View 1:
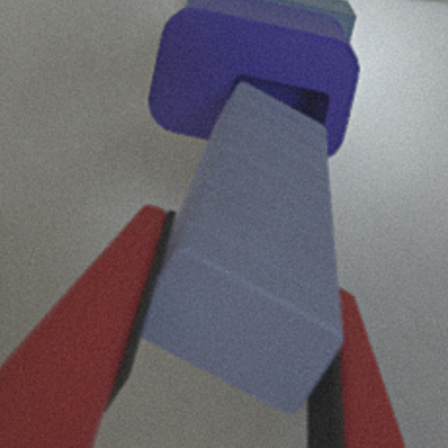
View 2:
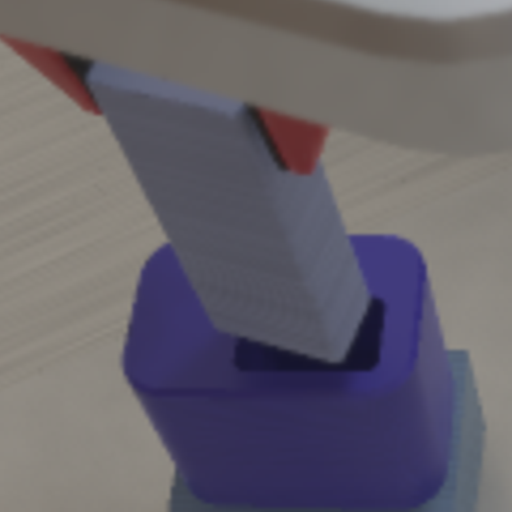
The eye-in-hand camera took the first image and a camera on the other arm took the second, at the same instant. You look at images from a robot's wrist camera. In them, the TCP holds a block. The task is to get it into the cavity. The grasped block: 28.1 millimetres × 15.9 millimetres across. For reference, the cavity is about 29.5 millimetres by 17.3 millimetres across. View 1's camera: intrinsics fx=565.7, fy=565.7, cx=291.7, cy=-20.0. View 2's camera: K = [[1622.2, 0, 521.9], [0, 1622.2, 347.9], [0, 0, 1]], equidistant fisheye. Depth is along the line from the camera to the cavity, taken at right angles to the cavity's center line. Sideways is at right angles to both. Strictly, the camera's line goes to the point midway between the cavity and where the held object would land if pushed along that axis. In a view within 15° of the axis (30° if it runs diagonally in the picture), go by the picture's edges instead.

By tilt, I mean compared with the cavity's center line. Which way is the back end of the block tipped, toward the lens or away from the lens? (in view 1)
Away from the lens

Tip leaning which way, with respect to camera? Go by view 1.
Toward the camera.

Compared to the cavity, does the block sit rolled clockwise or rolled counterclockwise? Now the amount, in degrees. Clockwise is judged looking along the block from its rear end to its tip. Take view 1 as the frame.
Clockwise, 17 degrees

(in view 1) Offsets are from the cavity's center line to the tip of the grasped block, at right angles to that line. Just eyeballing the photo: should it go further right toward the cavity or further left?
It should go further right.

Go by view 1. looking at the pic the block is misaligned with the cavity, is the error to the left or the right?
to the left

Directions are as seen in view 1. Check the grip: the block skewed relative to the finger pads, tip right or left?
Right

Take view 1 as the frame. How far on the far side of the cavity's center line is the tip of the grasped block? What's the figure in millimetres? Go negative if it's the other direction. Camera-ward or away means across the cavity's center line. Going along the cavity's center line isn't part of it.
1.5

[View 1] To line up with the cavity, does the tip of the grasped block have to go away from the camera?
No
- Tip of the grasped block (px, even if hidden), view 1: (270, 127)
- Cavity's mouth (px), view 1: (277, 110)
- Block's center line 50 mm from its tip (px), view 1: (254, 227)
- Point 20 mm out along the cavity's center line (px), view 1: (275, 134)
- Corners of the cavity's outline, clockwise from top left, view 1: (235, 72), (331, 93), (318, 148), (223, 127)
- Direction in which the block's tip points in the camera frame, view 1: [0.03, -0.14, 0.99]
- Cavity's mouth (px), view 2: (309, 333)
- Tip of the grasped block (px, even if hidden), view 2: (291, 312)
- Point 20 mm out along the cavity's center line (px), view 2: (288, 277)
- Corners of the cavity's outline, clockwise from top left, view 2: (244, 297), (387, 297), (377, 371), (231, 370)
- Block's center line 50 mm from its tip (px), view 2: (225, 162)
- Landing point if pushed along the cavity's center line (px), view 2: (302, 340)
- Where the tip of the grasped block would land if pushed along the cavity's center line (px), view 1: (272, 115)

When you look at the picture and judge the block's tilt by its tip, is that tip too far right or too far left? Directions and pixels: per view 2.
The tip is too far right.
